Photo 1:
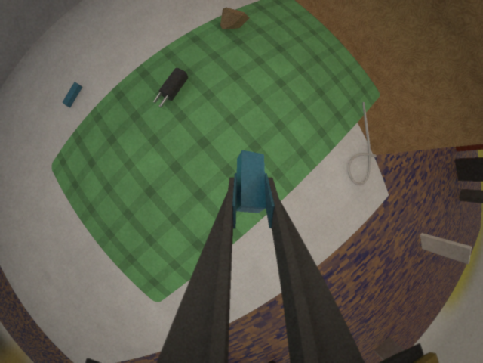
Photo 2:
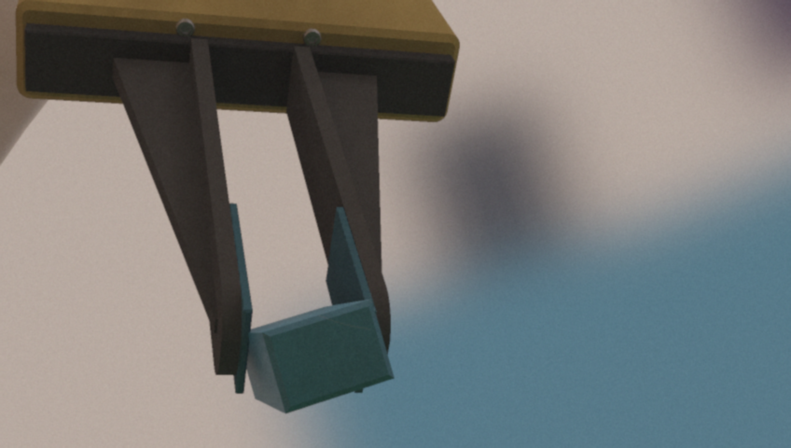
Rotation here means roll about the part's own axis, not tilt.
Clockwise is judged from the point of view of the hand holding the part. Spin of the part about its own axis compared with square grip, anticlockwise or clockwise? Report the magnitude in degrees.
17° clockwise
